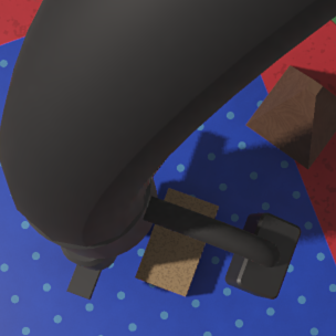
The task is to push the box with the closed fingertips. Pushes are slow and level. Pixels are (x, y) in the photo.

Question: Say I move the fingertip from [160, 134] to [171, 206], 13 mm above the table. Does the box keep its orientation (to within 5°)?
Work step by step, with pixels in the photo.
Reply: In the photo, it goes mostly down.
The center of mass is at [177, 242].
The push's line passes through the center of mass.
Pushing down, through the center of mass, slides it with almost no turn.
Answer: Yes.
